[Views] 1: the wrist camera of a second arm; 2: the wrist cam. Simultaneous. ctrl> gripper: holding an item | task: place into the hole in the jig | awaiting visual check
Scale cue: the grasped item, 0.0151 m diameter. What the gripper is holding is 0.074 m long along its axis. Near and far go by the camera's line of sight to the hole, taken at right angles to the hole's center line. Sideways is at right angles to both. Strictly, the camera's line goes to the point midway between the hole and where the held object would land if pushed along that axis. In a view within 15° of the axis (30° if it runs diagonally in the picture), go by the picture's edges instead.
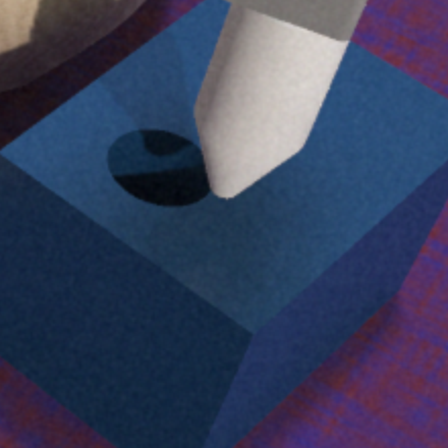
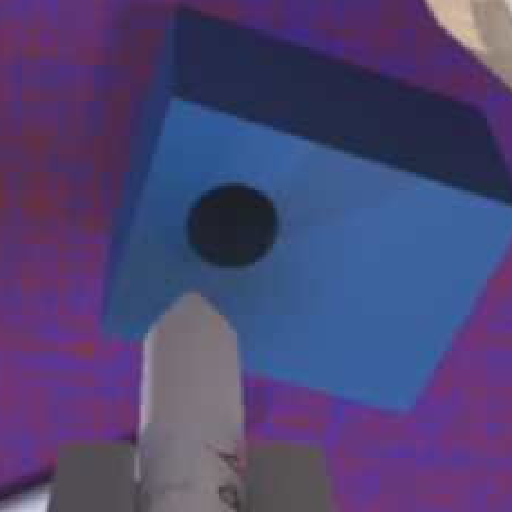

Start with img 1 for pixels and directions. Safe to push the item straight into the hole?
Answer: No. Move the item 9 mm left and 7 mm farther from the camera. Then slide it straight in.
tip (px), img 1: [223, 188]
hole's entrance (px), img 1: [160, 167]
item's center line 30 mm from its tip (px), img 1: [285, 32]
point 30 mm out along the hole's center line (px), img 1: [214, 17]
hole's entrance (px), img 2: [232, 227]
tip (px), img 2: [191, 301]
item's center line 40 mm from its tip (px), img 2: [191, 458]
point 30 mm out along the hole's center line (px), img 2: [238, 331]
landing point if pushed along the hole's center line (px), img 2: [191, 277]
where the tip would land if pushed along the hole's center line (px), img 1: [210, 222]
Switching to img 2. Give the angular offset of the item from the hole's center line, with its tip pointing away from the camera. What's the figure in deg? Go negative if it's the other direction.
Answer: 0
